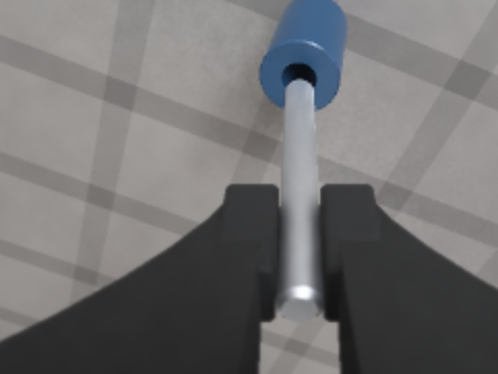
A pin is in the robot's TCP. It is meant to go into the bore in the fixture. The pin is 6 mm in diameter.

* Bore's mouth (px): [299, 79]
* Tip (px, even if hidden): [299, 91]
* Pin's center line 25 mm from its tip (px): [299, 154]
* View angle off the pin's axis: 26 degrees
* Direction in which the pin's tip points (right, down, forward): [0.00, -0.54, 0.84]

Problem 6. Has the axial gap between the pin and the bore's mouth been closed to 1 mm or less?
No
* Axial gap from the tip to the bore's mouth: 6.6 mm
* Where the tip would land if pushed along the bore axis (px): [303, 76]

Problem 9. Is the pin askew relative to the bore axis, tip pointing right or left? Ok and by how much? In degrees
7 degrees left

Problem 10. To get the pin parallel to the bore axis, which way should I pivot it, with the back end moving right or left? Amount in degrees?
7 degrees left

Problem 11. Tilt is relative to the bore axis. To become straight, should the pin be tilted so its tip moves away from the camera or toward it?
It should be tilted so its tip moves toward the camera.
